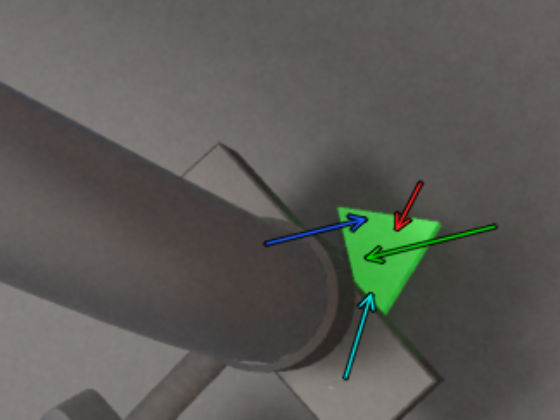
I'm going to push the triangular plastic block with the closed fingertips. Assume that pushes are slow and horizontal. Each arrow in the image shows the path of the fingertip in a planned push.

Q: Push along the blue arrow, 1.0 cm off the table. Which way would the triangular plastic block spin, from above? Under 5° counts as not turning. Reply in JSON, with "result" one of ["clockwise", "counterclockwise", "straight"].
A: {"result": "clockwise"}

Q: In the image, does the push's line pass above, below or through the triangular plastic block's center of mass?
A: Above it

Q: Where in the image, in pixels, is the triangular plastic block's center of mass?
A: (383, 255)

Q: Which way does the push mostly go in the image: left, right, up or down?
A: right

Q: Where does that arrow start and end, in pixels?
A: From (266, 243) to (364, 219)
